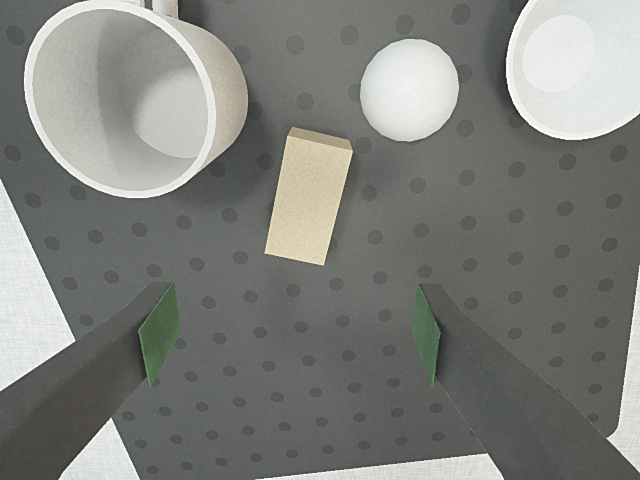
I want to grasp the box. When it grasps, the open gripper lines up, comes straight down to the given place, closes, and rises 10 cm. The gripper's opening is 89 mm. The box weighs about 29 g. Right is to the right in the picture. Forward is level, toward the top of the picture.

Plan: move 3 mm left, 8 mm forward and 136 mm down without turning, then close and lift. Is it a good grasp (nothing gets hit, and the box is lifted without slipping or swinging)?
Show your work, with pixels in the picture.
Open fingertips: (238, 190) and (370, 191)
Their height above the table: 9 mm
Way in: clear.
The fingers overlap it by 31 mm from their tips.
Width at the pads: 42 mm
Once gripped, the pads press on it about 5° from head-on.
Weight: about 29 g
Center of mass: (307, 195), 1 mm horizontally from the middle of where it's gripped
The pads can hold that.
Answer: Yes.

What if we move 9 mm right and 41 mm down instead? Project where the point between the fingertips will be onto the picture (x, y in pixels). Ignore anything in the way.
(321, 261)

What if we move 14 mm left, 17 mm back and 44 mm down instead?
(274, 290)

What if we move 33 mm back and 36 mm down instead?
(301, 327)

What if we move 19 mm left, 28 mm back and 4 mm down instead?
(252, 361)
